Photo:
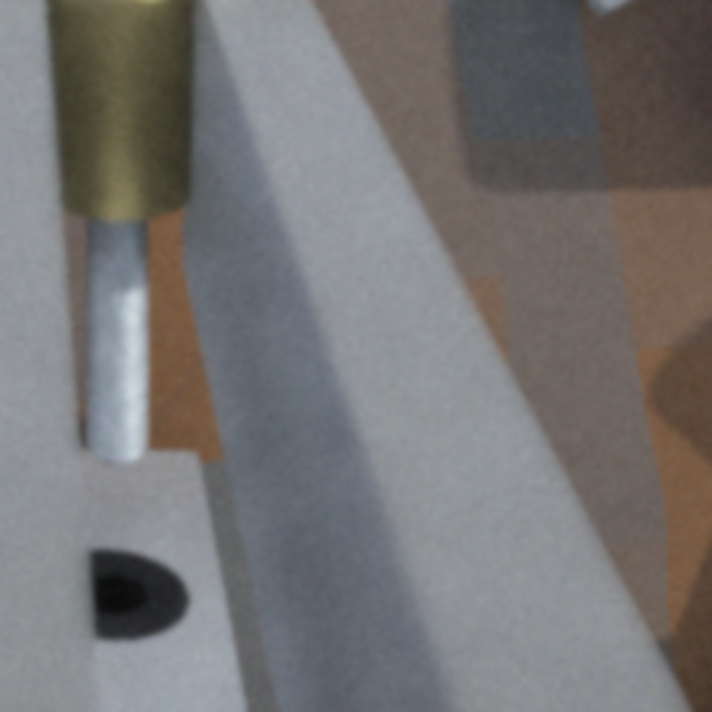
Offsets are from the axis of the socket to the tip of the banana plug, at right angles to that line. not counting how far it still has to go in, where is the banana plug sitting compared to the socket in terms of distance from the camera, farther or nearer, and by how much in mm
farther, 2 mm
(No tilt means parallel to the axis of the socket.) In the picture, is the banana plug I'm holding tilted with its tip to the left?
No
